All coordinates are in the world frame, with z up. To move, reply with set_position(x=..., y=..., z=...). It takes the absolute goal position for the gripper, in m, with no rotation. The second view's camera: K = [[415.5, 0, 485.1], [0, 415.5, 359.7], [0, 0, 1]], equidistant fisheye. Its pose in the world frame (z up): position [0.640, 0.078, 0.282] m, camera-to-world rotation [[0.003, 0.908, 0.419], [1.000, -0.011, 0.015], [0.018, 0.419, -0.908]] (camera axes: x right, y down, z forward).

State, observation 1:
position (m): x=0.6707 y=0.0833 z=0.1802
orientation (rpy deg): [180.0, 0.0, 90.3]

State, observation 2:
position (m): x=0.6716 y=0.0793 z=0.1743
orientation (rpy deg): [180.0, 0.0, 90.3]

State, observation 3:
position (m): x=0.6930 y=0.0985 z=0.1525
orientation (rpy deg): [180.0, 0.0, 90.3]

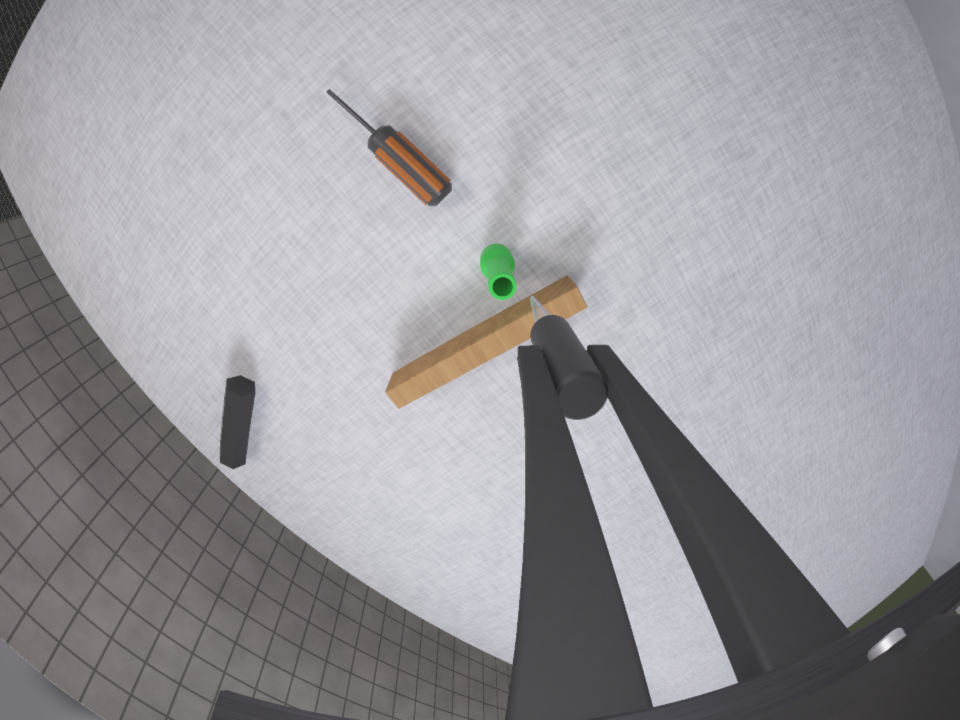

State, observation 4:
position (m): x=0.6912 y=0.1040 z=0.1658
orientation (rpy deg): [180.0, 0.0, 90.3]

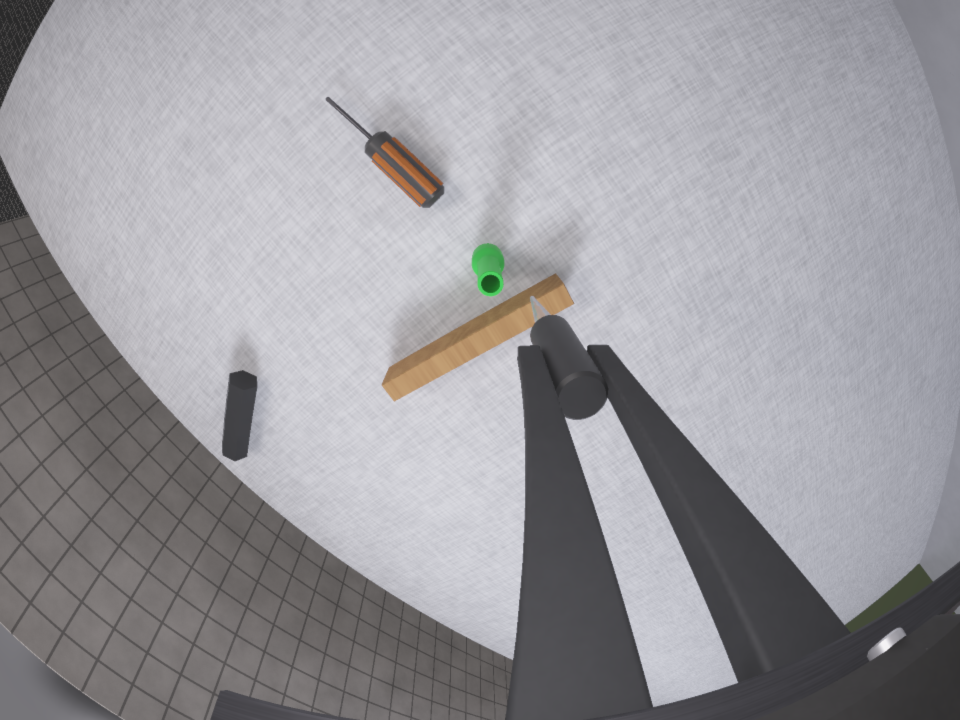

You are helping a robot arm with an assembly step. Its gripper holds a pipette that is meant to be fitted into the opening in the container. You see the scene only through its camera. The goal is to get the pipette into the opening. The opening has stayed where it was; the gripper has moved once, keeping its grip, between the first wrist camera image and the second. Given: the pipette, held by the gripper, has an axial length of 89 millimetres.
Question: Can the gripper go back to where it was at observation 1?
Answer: set_position(x=0.6707, y=0.0833, z=0.1802)

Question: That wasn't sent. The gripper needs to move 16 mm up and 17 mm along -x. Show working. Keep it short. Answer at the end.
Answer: Now at x=0.6912 y=0.1040 z=0.1658
Move by x=-0.0170 y=0.0000 z=0.0160
x: 0.6912 - 0.0170 = 0.6742
y: 0.1040 + 0.0000 = 0.1040
z: 0.1658 + 0.0160 = 0.1818
=> set_position(x=0.6742, y=0.1040, z=0.1818)
